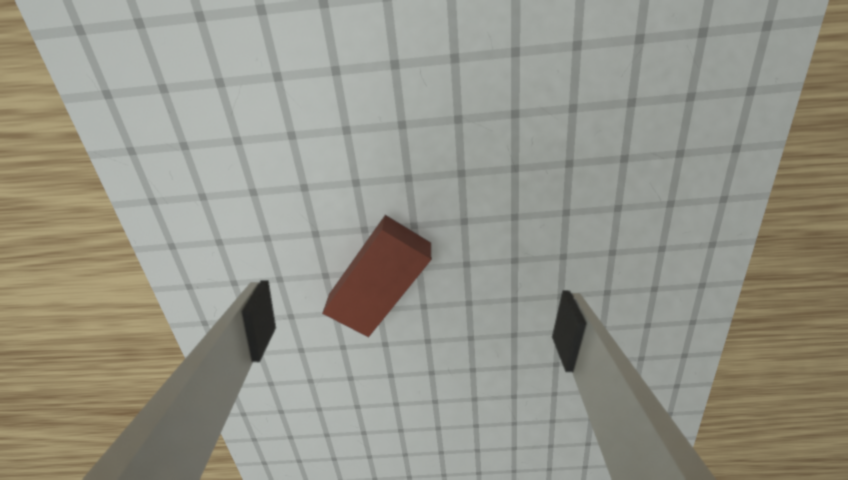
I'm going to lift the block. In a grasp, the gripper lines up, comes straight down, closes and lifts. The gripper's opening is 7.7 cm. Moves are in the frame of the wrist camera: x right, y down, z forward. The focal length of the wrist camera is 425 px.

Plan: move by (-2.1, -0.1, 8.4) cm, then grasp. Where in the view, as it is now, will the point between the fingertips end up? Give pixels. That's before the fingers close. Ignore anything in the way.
(374, 277)

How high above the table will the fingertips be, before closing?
0.7 cm

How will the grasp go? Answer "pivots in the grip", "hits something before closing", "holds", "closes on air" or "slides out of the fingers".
holds
